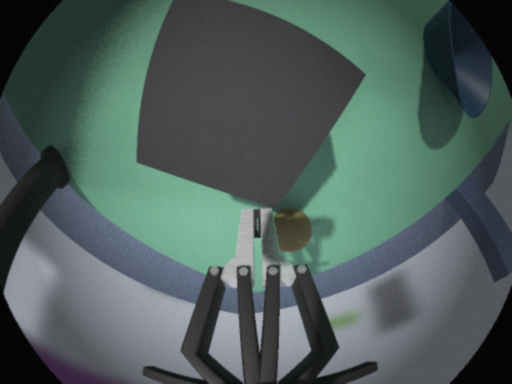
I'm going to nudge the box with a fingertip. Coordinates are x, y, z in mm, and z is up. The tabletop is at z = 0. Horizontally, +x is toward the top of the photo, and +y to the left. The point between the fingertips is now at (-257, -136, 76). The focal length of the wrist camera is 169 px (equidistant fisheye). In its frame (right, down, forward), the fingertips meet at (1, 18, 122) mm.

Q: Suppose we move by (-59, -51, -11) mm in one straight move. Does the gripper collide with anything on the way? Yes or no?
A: No

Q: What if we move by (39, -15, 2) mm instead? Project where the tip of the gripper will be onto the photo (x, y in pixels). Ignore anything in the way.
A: (284, 172)

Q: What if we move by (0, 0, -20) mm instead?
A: (256, 197)

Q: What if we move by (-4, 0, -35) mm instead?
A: (256, 189)

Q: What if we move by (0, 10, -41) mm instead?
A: (245, 182)
